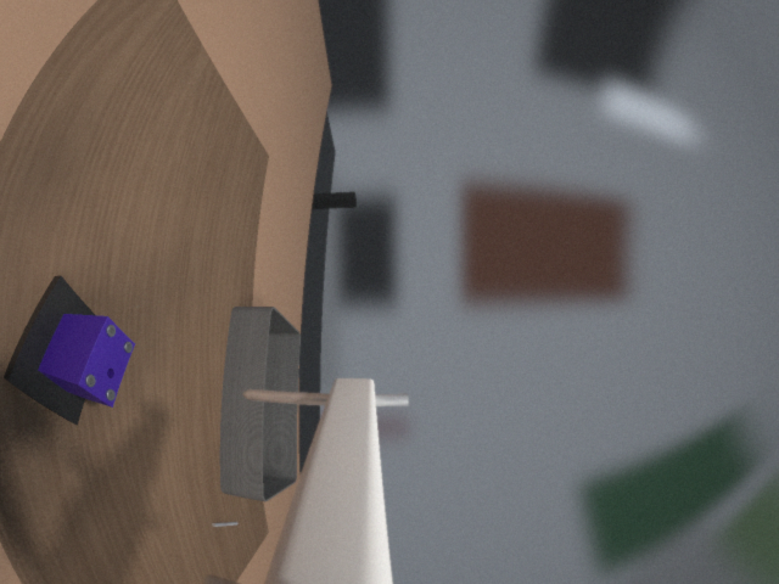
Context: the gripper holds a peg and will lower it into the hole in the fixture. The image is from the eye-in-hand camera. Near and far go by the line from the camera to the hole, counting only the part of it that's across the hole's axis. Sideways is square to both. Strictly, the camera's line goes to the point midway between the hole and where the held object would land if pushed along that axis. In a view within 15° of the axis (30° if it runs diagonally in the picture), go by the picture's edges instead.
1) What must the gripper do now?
It's lined up and straight, so slide it straight in.
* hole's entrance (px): (110, 373)
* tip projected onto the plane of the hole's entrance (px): (110, 373)
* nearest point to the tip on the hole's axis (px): (244, 394)
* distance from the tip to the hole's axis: 0.1 mm
